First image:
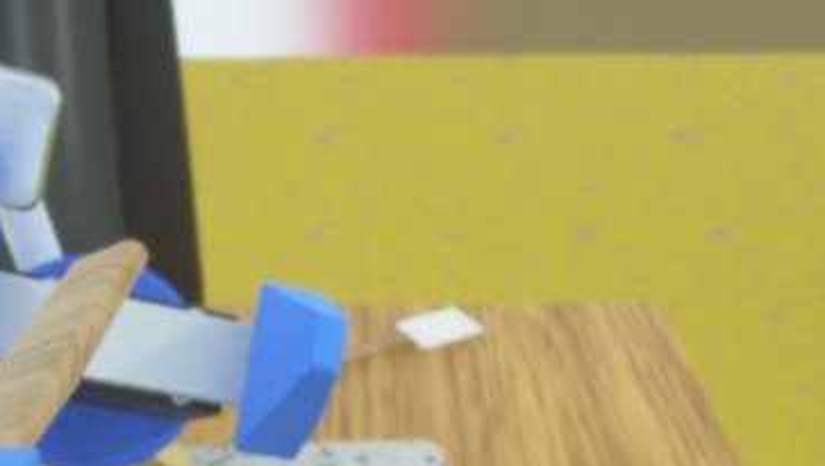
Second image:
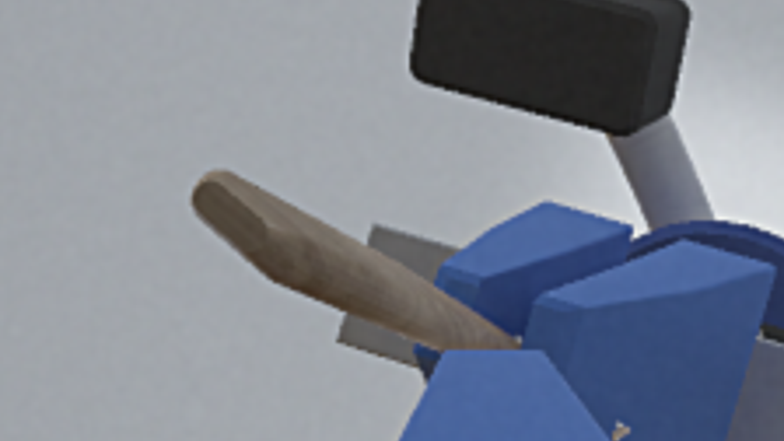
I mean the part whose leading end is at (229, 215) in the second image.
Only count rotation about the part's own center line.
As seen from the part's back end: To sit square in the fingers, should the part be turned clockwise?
Yes
